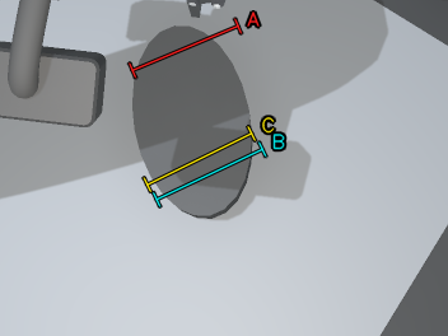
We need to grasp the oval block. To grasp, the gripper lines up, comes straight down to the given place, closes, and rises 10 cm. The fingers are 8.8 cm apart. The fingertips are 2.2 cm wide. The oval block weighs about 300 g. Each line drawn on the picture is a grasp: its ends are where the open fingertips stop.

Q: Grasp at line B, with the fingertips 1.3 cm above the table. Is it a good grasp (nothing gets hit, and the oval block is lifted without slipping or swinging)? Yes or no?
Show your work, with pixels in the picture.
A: Open fingertips: [156, 199] and [262, 149]
Way in: clear.
The fingers overlap it by 2.1 cm from their tips.
Width at the pads: 7.8 cm
Once gripped, the pads press on it about 20° from head-on.
Weight: about 300 g
Center of mass: [193, 122], 4.1 cm horizontally from the middle of where it's gripped
The pads can hold that.
Answer: Yes
